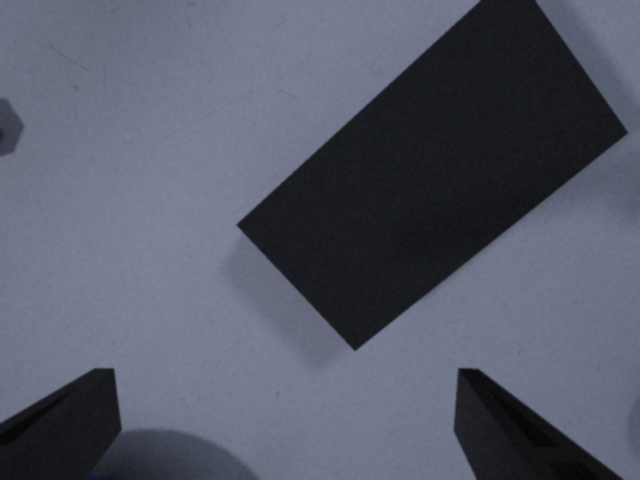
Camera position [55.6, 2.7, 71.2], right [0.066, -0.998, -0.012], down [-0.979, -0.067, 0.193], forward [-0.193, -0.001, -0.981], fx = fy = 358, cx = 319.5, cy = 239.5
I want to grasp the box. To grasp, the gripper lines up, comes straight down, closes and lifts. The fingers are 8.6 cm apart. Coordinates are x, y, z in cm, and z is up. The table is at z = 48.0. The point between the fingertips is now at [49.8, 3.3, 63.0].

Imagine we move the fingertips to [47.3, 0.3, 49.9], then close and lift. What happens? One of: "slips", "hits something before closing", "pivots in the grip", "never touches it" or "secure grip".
slips
